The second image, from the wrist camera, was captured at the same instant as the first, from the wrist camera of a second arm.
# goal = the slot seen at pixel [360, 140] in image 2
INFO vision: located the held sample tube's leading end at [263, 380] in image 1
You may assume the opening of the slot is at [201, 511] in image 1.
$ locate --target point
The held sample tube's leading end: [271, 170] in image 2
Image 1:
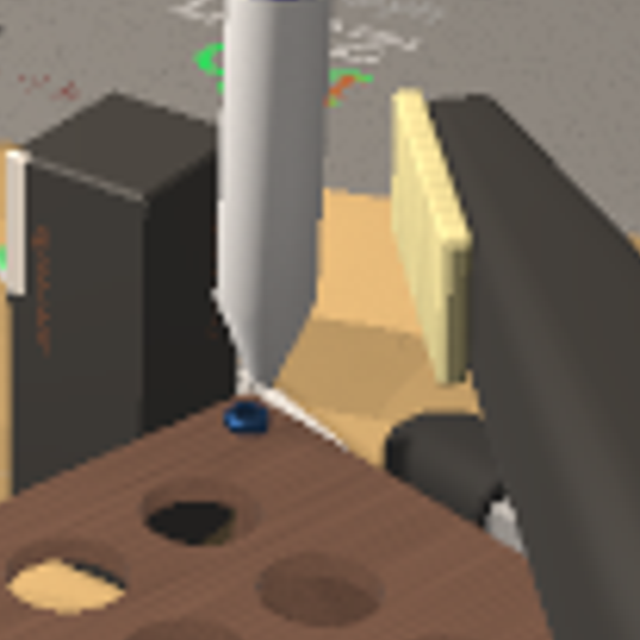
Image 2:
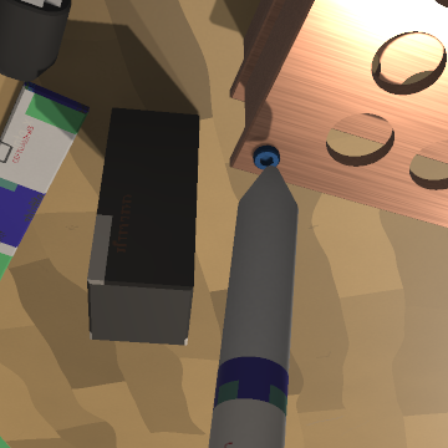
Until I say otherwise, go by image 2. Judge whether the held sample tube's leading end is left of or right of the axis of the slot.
left
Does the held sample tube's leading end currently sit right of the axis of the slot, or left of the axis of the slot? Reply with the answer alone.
left
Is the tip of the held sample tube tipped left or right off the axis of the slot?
right
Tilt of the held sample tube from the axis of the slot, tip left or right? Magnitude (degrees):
right, 6°
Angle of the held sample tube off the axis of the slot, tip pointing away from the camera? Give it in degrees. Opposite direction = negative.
-2
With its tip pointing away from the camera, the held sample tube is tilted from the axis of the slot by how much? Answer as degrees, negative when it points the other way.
-2
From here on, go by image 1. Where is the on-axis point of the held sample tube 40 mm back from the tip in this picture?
[278, 25]
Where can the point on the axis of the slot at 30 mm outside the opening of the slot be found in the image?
[208, 258]
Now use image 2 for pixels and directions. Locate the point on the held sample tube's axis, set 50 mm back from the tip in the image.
[250, 407]
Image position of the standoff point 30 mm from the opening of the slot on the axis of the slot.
[378, 258]
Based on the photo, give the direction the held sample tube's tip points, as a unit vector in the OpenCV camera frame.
[0.10, -0.80, 0.59]
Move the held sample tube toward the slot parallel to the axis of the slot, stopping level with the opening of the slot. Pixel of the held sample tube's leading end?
[270, 147]
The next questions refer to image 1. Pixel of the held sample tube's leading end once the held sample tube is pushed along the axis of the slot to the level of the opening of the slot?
[260, 432]
